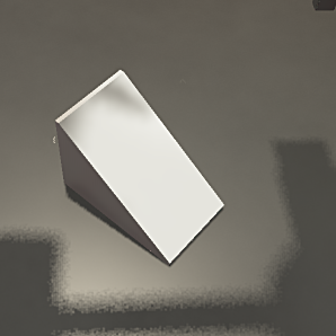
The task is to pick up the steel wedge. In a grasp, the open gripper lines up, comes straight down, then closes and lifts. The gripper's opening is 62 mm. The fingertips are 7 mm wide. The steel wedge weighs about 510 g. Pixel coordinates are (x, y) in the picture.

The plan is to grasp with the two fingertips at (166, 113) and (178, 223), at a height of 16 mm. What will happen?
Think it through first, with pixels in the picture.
Way in: clear.
The fingers overlap it by 12 mm from their tips.
They meet a corner or a slope.
That's too steep for friction to hold.
Answer: It slips out of the fingers as they lift.
